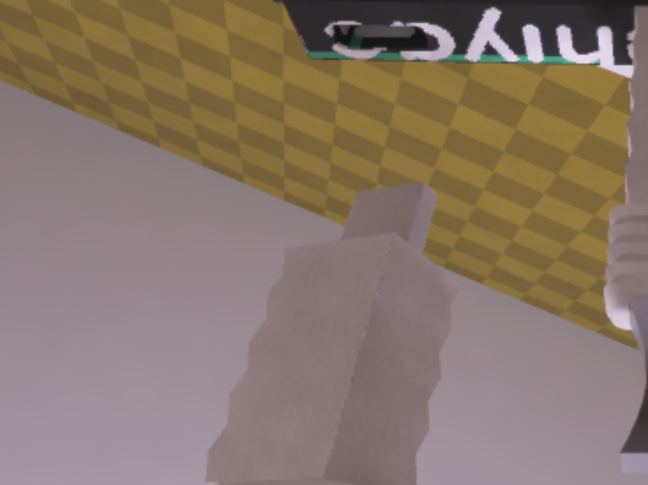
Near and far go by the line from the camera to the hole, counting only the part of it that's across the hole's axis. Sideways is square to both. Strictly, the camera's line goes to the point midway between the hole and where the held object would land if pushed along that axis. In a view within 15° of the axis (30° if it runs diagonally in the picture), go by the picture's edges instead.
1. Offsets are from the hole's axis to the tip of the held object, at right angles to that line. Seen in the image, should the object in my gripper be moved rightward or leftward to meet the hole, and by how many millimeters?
Leftward, 8.0 mm
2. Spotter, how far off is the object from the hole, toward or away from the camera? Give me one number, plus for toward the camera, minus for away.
-15.7 mm
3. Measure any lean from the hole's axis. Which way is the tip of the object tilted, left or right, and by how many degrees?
Right, 2.4 degrees
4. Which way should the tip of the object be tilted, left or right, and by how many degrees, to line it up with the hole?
Left, 2.4 degrees
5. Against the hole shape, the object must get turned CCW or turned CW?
CW
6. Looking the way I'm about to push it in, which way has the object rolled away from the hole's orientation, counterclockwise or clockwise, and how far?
Counterclockwise, 22.0°.
